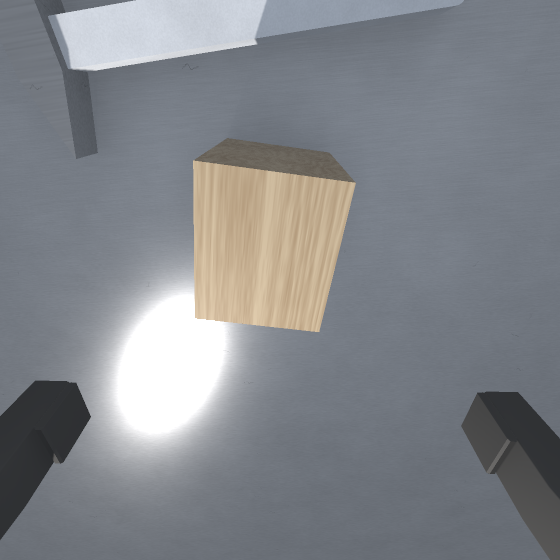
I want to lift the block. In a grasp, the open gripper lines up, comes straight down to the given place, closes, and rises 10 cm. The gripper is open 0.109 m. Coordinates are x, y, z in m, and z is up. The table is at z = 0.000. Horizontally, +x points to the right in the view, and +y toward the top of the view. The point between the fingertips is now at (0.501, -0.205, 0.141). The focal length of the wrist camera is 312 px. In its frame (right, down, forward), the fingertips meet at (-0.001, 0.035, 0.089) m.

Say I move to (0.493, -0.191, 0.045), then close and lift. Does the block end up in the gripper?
Yes

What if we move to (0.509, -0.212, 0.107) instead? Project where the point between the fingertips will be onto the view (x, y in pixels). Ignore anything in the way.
(299, 342)

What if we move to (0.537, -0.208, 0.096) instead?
(364, 317)

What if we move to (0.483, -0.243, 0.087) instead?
(241, 362)

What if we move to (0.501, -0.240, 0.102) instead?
(278, 382)

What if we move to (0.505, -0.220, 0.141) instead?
(289, 437)

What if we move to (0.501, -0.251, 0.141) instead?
(277, 489)

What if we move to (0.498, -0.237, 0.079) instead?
(273, 343)
